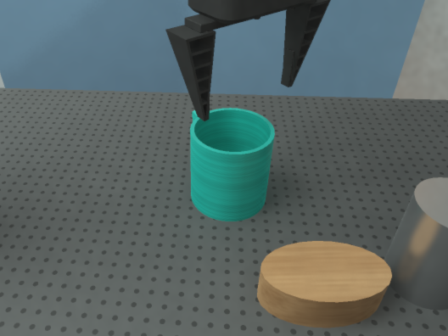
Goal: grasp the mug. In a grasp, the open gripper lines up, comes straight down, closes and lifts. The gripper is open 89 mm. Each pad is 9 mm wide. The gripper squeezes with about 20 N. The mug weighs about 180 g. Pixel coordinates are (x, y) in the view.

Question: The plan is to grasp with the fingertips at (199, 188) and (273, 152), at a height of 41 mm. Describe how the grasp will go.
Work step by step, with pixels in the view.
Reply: Way in: clear.
The fingers overlap it by 38 mm from their tips.
Width at the pads: 71 mm
Once gripped, the pads press on it about 10° from head-on.
Weight: about 180 g
Center of mass: (226, 165), 19 mm horizontally from the middle of where it's gripped
The pads can hold that.
Answer: It's held firmly, and lifts cleanly.
